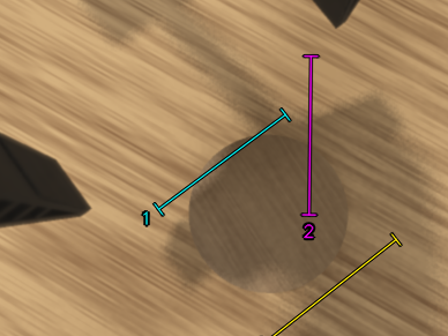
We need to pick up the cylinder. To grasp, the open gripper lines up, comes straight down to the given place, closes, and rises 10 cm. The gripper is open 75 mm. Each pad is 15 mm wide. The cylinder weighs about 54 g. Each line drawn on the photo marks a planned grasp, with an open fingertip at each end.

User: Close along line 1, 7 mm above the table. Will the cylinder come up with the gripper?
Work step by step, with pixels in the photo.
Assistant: Open fingertips: (158, 209) and (285, 114)
Way in: clear.
The fingers overlap it by 19 mm from their tips.
They meet a corner or a slope.
That's too steep for friction to hold.
Answer: No
